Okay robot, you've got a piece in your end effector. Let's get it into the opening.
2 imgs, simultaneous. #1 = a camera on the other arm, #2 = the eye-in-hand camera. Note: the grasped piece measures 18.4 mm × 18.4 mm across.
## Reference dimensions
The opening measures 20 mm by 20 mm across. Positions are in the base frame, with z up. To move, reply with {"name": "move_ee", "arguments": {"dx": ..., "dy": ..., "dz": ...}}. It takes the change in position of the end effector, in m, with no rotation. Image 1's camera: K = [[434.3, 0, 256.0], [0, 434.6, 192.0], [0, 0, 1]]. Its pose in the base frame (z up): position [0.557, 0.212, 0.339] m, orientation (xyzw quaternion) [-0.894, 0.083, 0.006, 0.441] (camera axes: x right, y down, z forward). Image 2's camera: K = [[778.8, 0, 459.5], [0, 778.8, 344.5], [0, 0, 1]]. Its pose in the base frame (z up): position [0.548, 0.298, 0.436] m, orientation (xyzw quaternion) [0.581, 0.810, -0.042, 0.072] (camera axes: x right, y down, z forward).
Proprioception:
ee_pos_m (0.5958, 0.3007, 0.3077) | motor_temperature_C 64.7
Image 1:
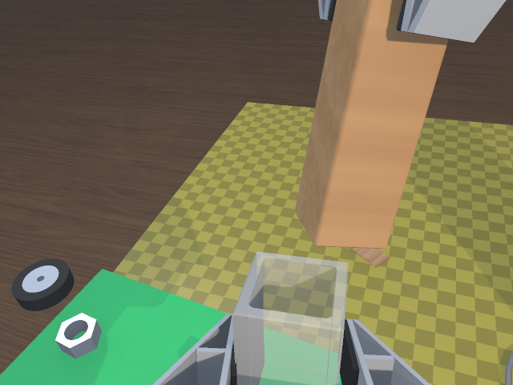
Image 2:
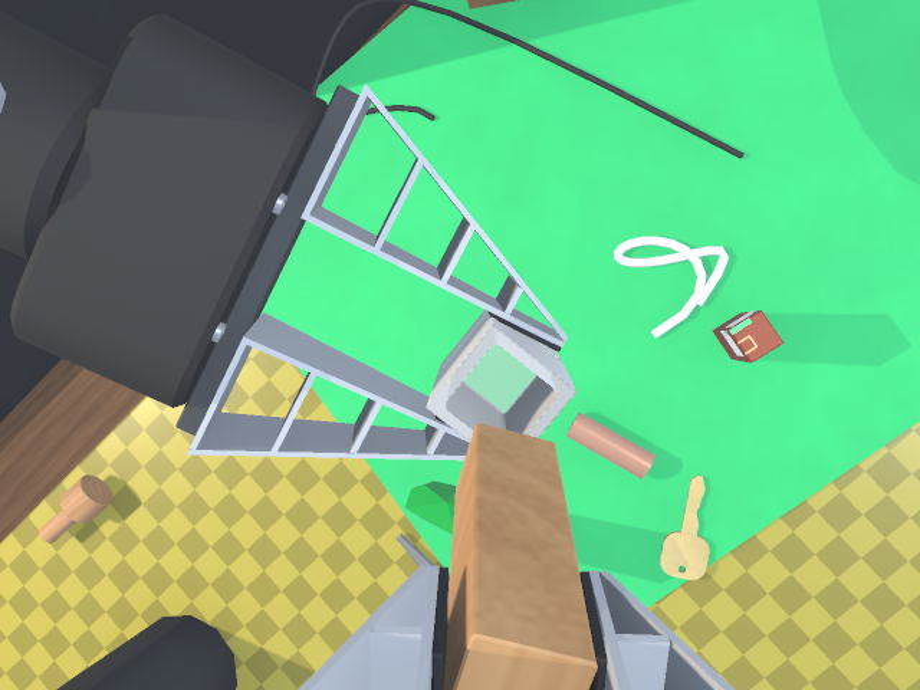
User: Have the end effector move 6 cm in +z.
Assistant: {"name": "move_ee", "arguments": {"dx": 0.0000, "dy": 0.0000, "dz": 0.0600}}
